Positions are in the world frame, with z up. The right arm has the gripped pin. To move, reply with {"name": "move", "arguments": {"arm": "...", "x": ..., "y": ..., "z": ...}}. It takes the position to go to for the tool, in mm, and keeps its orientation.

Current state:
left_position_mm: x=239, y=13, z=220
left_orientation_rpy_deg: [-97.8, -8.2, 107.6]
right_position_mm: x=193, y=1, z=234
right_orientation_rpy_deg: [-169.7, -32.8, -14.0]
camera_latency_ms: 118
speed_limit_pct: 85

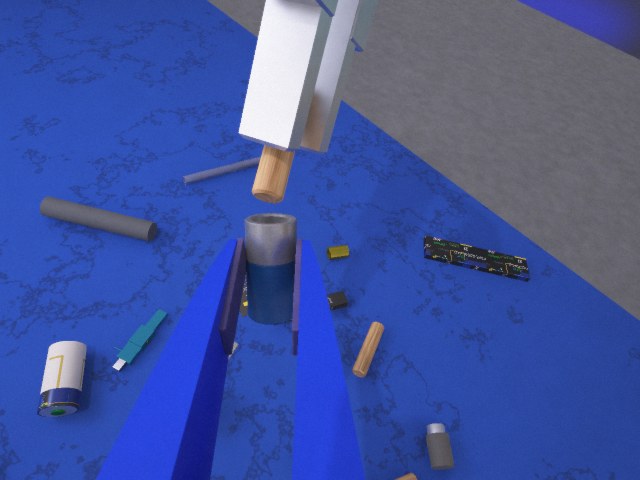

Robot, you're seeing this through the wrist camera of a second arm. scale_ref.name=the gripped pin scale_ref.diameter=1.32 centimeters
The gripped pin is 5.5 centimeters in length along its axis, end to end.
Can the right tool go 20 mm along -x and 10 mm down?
{"name": "move", "arguments": {"arm": "right", "x": 173, "y": 1, "z": 224}}
